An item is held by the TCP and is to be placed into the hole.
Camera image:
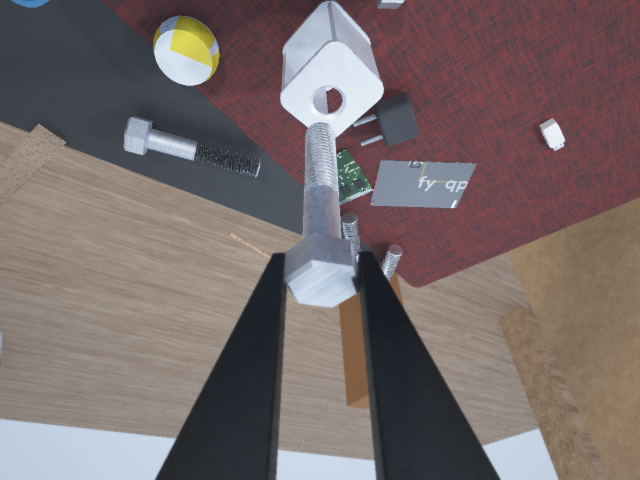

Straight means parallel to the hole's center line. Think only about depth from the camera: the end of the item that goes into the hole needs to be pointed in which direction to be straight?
Toward the camera

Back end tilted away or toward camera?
toward

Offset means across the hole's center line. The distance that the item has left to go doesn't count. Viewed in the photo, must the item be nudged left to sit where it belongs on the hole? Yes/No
No

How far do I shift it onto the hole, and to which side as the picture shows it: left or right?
5.7 mm to the right

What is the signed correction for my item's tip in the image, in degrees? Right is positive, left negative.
-2°

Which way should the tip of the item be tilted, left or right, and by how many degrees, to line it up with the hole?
Left, 2 degrees

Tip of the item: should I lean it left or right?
Left.

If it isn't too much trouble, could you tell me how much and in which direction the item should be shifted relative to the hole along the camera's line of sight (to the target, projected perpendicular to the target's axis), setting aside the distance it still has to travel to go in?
1.0 mm toward the camera

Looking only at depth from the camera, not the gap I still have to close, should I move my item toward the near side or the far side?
Toward the near side.
